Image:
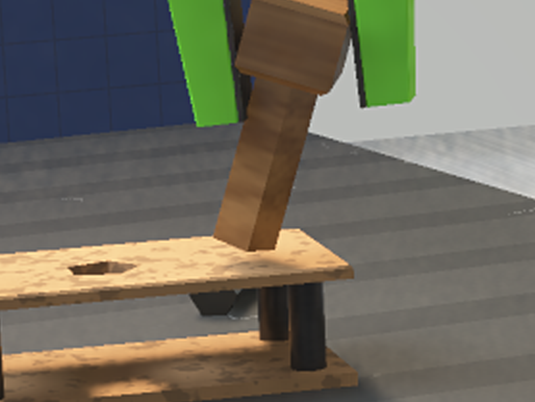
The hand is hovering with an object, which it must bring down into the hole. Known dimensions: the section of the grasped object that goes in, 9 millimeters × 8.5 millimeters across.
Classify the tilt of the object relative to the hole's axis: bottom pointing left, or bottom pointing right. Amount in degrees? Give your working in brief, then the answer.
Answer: Bottom at (242, 240)
30 mm back along its center line: (298, 34)
If it were straight, that would be at (232, 23)
The difference has a component of 64.7 px right
At about 7.41 px/mm, that's 64.7 / 7.41 = 8.7 mm
Its rear end leans asin(8.7 / 30) = 17° that way, so its bottom points left
Answer: left, 17°
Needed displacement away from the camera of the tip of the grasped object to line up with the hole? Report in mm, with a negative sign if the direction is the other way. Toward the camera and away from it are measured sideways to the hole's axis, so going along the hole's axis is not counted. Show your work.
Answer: Bottom at (242, 240), hole at (102, 268)
Gap along the axis ≈ 2.9 mm
Pushed straight in, it lands at (243, 260)
Its miss has a component of 0.1 px towards the camera
Scale that way ≈ 1.36 px/mm
Offset = 0.1 / 1.36 = 0.1 mm
Answer: +0.1
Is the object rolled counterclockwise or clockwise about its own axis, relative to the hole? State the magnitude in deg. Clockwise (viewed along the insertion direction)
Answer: clockwise, 21°
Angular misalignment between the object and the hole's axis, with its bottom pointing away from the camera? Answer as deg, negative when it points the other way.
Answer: +8
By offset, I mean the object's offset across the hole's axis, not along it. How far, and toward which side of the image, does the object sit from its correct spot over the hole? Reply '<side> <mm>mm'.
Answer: right 19.6mm
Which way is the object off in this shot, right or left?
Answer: It's off to the right.
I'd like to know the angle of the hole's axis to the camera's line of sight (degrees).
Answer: 79°
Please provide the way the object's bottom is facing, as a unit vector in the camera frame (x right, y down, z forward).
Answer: [-0.23, 0.91, 0.35]
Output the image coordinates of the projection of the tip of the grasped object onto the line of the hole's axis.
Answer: (101, 248)
